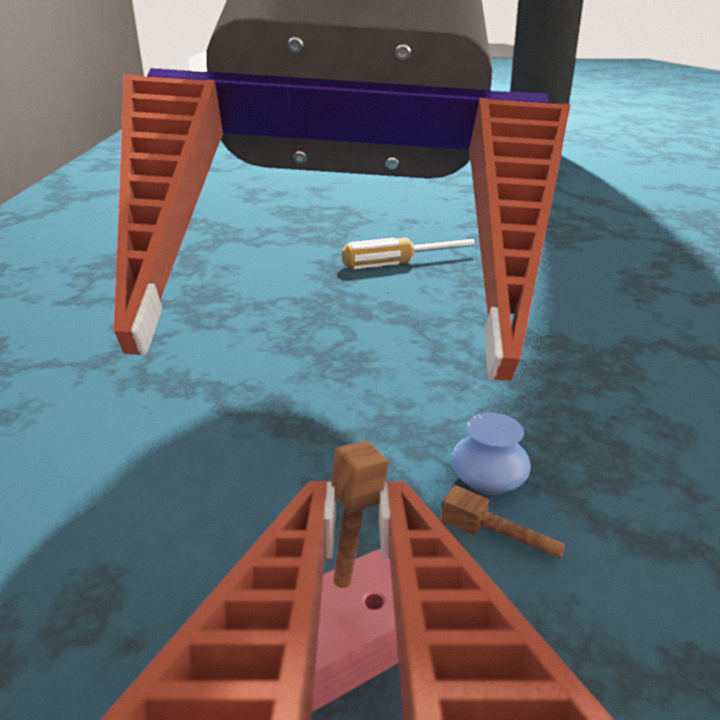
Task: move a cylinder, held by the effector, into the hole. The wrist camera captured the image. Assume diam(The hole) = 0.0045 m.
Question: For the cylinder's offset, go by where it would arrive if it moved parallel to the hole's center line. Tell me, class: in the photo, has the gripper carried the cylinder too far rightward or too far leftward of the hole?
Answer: It has carried it too far leftward.

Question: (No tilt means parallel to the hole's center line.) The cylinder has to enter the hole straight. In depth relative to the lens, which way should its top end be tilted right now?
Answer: Toward the lens

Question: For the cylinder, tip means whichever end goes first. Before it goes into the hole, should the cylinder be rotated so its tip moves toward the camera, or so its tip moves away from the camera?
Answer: It should be rotated so its tip moves away from the camera.

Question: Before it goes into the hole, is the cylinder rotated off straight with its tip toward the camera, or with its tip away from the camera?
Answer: It's rotated with its tip toward the camera.

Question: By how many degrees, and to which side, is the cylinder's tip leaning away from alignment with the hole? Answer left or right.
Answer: 7 degrees, left

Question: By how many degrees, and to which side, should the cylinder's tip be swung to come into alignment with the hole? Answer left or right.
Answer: 7 degrees, right
